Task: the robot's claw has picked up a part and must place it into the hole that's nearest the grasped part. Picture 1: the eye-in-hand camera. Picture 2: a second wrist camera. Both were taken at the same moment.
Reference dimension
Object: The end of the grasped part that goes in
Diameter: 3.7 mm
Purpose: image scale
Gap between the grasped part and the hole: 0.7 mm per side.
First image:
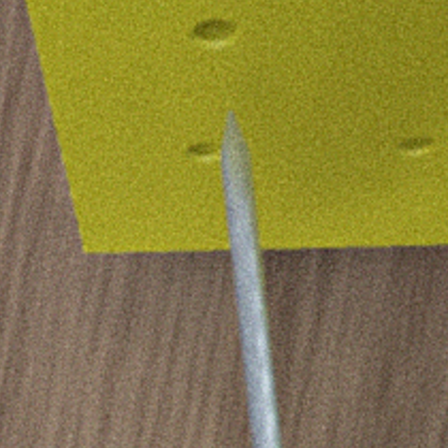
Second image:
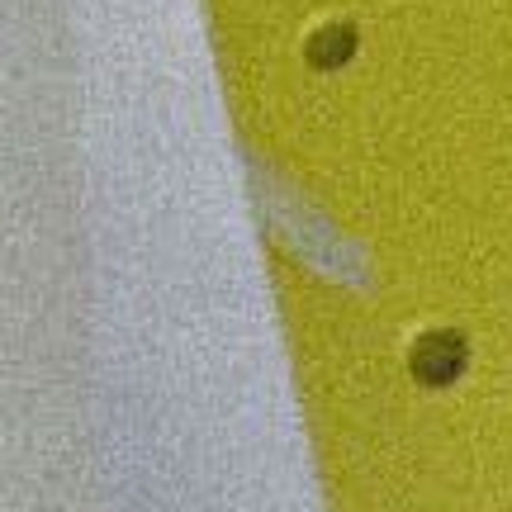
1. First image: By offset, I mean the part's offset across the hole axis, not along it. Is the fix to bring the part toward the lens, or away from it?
Toward the lens, 3.8 mm.

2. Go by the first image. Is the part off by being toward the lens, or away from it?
Away from the lens, 3.8 mm.

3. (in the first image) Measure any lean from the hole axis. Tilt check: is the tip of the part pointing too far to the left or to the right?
left

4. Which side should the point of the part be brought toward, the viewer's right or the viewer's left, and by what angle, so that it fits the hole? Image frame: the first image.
The viewer's right, 5°

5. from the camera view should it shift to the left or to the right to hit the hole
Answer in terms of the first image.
to the left

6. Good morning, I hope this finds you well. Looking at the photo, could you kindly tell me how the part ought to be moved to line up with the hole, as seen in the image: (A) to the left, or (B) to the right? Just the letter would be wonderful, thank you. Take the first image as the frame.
A

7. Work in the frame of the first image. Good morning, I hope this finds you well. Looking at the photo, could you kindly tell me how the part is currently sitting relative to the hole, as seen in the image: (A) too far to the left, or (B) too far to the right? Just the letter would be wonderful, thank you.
B
